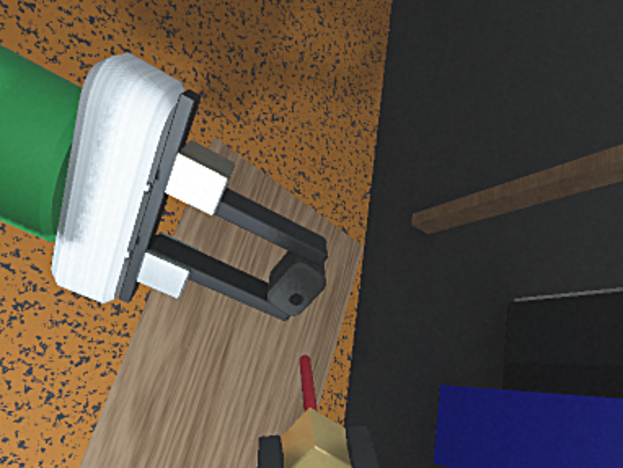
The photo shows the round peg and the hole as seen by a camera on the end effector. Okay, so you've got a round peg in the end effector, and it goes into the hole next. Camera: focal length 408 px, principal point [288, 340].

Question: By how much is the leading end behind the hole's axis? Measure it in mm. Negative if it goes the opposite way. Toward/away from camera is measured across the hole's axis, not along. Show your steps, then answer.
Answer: Leading end at [304, 359], hole at [296, 300]
Gap along the axis ≈ 28.5 mm
Pushed straight in, it lands at [304, 323]
Its miss has a component of 23.9 px away from the viewer
Scale that way ≈ 1.6 px/mm
Offset = 23.9 / 1.6 = 14.9 mm
=> +14.9
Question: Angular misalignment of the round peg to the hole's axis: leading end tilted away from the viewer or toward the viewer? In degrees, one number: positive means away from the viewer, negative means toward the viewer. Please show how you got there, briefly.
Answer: Leading end at [304, 359]
50 mm back along its center line: [313, 433]
If it were straight, that would be at [306, 447]
The difference has a component of 13.1 px toward the viewer
At about 1.7 px/mm, that's 13.1 / 1.7 = 7.7 mm
Its back end leans asin(7.7 / 50) = 9° that way, so its leading end points away from the viewer
=> +9
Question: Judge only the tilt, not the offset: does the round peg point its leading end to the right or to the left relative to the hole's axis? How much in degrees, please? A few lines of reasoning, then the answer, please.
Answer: Leading end at [304, 359]
50 mm back along its center line: [313, 433]
If it were straight, that would be at [306, 447]
The difference has a component of 6.7 px to the right
At about 2.71 px/mm, that's 6.7 / 2.71 = 2.5 mm
Its back end leans asin(2.5 / 50) = 3° that way, so its leading end points to the left
=> 3° left
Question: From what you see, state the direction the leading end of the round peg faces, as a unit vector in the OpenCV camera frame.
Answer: [-0.03, -0.50, 0.87]
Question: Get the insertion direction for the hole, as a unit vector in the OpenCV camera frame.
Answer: [0.02, -0.62, 0.78]
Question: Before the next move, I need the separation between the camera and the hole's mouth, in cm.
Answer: 20.6 cm
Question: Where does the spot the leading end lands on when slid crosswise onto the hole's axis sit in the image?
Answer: [296, 334]
